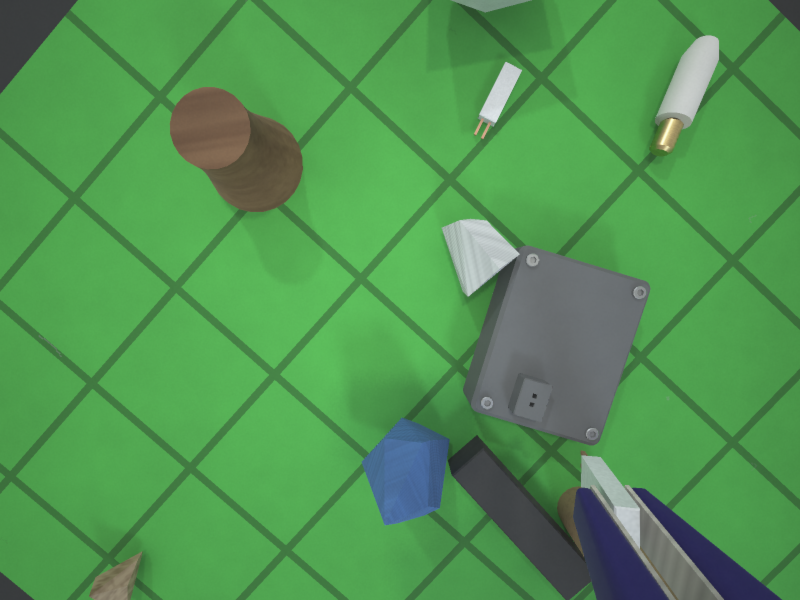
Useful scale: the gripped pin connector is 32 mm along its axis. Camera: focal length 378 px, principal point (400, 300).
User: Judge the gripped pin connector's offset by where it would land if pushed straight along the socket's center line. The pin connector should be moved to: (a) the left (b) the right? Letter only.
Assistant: b
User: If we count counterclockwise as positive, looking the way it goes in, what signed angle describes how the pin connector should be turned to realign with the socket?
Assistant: -17°
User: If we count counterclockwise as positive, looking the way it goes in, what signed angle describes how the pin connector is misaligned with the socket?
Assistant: 17°
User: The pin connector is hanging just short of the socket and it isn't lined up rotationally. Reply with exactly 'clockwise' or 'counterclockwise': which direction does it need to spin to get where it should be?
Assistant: clockwise
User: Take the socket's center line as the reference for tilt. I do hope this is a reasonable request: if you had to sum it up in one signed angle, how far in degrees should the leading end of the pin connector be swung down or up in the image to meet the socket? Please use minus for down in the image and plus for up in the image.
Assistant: +3°
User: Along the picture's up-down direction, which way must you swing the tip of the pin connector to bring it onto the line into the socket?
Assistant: Upward
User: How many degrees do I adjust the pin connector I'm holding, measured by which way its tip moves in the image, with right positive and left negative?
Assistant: -12°
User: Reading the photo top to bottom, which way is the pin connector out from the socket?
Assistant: Toward the bottom
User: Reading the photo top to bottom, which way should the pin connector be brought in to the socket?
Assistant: Toward the top
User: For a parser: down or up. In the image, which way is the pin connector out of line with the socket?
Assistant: down
